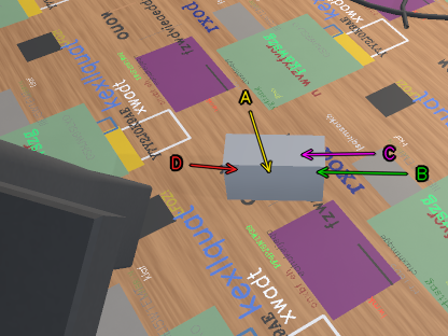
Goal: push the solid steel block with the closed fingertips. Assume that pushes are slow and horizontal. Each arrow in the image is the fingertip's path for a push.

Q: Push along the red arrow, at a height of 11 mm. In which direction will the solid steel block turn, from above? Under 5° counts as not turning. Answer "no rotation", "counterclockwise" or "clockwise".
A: no rotation
